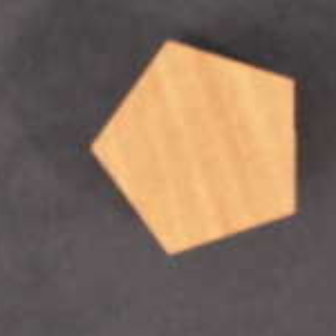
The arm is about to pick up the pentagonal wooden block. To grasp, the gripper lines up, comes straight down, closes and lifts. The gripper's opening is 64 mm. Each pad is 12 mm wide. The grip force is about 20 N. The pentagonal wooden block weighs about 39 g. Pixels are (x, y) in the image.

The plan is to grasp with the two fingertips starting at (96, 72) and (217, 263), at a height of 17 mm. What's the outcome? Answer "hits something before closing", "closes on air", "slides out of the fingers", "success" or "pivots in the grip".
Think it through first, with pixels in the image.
Way in: clear.
The fingers overlap it by 12 mm from their tips.
Width at the pads: 45 mm
Once gripped, the pads press on it about 20° from head-on.
Weight: about 39 g
Center of mass: (203, 142), 15 mm horizontally from the middle of where it's gripped
The pads can hold that.
Answer: success
